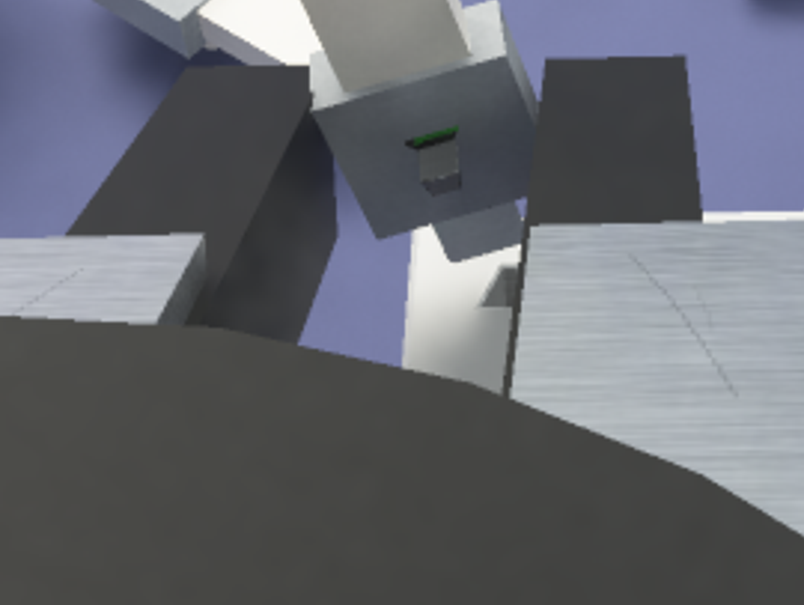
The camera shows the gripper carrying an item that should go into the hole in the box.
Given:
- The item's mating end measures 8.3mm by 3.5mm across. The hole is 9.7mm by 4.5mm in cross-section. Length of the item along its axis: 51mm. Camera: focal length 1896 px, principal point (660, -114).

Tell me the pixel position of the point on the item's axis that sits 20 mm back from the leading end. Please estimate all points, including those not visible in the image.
(428, 104)

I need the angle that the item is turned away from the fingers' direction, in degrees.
63

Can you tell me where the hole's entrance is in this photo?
(530, 284)

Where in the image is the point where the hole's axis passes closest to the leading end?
(527, 253)

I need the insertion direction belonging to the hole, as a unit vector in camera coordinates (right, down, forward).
[0.00, 0.71, 0.70]

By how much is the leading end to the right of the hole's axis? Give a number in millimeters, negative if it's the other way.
-3

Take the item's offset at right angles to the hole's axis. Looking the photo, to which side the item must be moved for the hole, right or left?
Right

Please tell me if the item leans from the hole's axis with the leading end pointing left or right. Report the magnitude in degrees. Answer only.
12° right

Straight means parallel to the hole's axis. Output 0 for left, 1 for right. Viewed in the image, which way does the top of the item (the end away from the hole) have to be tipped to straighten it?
1

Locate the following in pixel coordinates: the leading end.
(490, 240)

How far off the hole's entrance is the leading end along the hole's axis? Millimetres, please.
5 mm

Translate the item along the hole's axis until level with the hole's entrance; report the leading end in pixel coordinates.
(493, 271)

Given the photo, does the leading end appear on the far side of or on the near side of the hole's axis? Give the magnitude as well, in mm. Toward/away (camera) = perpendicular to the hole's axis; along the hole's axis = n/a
2 mm to the far side

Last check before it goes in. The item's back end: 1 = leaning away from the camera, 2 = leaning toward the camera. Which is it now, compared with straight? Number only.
1

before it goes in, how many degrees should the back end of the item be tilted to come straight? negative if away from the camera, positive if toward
+6°

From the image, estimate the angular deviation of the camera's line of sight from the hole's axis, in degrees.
34

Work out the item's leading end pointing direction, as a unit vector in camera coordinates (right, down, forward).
[0.22, 0.74, 0.64]

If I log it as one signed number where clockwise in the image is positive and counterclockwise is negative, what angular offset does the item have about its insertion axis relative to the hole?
-9°

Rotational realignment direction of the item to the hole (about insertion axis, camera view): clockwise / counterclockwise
clockwise
